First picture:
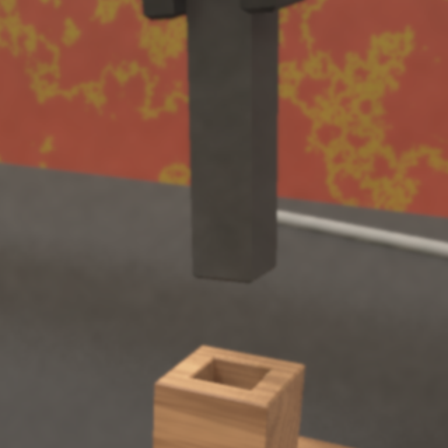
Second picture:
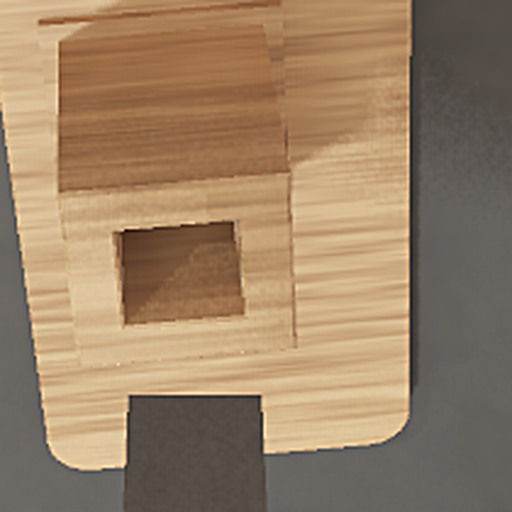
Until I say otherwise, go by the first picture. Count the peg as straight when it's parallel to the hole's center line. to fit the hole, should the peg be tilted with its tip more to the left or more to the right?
left
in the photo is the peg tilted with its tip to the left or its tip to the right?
right
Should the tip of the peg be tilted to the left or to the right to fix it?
The tip should be tilted to the left.
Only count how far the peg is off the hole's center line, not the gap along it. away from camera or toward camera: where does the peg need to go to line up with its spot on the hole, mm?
away from camera, 1.1 mm
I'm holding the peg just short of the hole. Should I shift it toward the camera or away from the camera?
I should shift it away from the camera.
